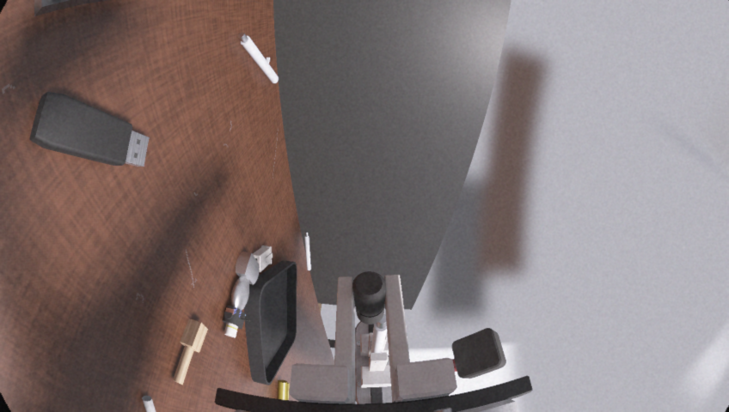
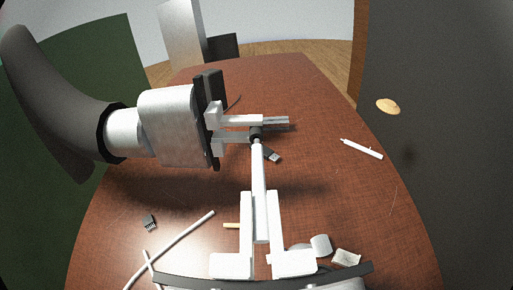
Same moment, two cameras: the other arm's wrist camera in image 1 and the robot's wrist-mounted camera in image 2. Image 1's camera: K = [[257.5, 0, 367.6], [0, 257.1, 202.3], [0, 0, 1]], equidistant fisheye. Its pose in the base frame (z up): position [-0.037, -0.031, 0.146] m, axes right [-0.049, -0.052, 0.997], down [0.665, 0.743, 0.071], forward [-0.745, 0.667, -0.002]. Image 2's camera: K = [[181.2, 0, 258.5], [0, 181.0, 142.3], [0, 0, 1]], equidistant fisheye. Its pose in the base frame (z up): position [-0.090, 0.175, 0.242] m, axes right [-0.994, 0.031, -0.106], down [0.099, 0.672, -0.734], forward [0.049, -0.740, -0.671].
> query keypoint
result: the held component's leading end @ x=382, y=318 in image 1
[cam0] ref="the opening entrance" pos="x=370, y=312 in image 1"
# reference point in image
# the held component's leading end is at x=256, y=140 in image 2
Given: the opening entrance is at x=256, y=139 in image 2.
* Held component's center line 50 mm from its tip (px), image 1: x=376, y=347
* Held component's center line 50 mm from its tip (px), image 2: x=259, y=200
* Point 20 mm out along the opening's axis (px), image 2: x=256, y=156
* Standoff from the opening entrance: 8.8 mm
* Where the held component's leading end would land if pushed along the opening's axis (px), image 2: x=256, y=133
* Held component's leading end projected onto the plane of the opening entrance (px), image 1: x=382, y=310
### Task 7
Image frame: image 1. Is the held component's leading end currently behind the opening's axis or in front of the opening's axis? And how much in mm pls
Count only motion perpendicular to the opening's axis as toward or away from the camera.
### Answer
Behind, 0.8 mm
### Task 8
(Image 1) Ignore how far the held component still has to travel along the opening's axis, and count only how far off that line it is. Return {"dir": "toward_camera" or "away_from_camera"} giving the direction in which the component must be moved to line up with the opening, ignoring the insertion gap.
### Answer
{"dir": "toward_camera"}
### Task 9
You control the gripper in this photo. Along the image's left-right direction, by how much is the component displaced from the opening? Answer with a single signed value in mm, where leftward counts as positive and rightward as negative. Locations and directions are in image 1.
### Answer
-5.1 mm
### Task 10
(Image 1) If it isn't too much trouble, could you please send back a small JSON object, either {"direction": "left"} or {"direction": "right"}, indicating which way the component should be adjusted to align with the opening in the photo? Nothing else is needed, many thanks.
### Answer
{"direction": "left"}
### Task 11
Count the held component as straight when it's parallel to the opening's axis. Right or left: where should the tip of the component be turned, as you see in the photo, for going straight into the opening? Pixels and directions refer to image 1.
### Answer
left
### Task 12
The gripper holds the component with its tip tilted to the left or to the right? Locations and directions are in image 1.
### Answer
The tip is tilted to the right.
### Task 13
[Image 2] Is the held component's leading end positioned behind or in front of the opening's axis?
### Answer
In front
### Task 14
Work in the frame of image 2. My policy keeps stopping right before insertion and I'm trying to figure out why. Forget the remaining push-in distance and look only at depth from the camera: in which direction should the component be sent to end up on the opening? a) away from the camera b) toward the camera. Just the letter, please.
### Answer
a
